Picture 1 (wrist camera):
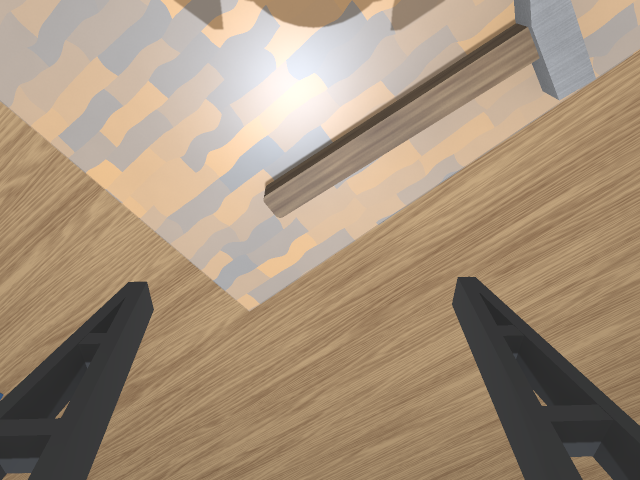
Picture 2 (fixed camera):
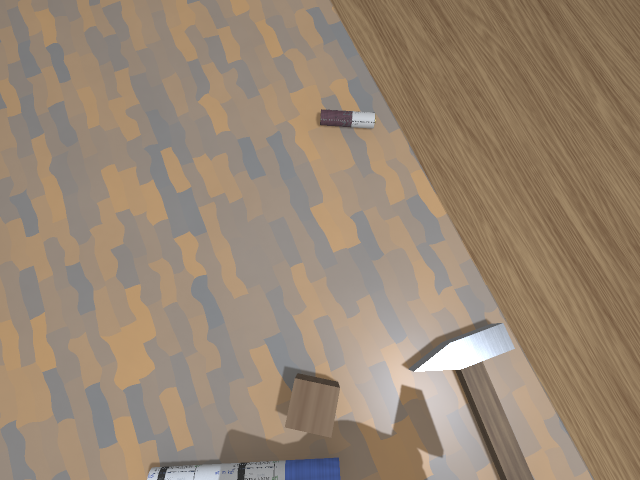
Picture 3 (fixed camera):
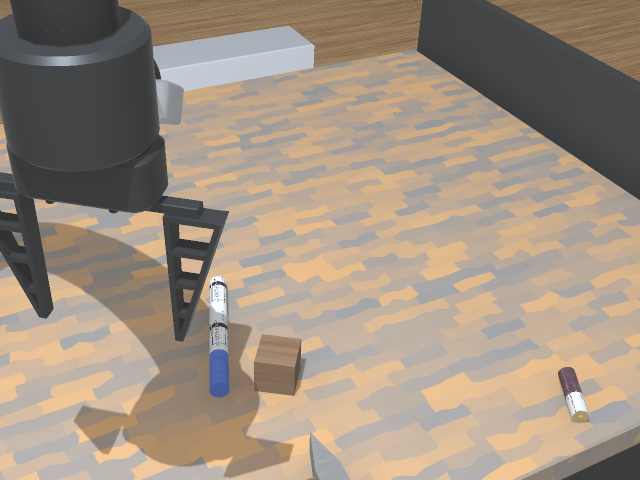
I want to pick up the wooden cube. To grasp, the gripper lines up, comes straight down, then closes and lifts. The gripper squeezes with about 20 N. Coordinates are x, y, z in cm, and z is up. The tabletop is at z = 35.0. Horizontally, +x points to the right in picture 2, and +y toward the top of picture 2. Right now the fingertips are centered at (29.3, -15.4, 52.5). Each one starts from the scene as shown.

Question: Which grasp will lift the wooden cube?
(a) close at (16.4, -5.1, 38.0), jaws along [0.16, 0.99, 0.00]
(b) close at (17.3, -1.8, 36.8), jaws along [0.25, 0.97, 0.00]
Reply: (a)
